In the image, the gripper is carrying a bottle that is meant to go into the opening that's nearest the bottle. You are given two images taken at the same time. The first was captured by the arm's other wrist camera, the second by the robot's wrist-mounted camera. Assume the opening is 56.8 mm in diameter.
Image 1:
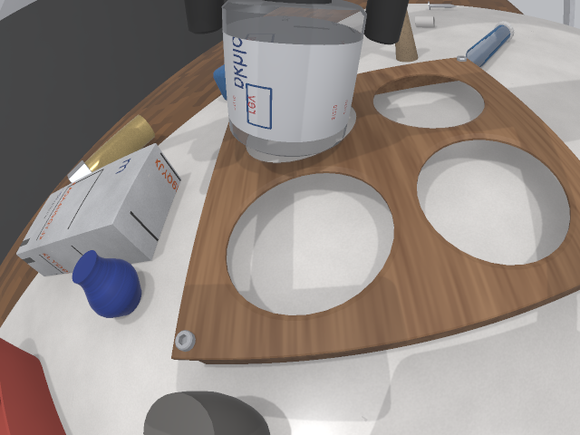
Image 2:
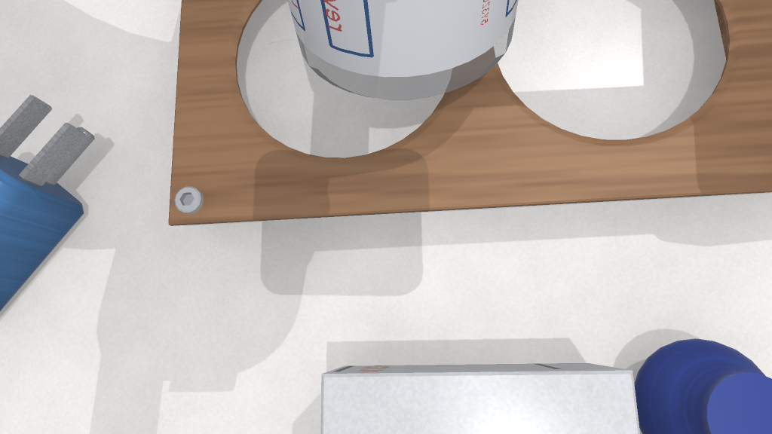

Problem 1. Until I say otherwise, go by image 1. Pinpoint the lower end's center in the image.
[287, 124]
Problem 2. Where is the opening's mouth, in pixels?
[298, 123]
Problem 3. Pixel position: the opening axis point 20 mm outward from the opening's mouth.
[285, 87]
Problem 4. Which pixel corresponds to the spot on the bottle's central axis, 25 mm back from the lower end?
[290, 70]
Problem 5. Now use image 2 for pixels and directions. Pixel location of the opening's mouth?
[342, 51]
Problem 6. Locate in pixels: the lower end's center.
[404, 31]
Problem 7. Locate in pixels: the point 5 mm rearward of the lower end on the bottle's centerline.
[403, 12]
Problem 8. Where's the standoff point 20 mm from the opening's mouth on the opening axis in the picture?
[327, 1]
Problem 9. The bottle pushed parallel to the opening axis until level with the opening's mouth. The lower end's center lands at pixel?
[406, 53]
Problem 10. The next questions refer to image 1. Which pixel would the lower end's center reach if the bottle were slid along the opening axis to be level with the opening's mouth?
[294, 142]
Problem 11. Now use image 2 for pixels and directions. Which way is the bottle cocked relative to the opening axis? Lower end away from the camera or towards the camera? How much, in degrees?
20° towards
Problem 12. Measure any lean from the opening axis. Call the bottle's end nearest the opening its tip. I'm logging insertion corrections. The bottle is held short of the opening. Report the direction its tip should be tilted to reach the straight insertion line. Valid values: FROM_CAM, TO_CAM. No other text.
FROM_CAM
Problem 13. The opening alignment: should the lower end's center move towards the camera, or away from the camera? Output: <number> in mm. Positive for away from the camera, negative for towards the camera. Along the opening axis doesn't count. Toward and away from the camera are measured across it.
4.3
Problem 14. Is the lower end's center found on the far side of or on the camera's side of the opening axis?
camera's side
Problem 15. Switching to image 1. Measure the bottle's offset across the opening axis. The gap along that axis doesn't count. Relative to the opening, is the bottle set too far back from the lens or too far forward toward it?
Too far forward toward the lens, 15.7 mm.
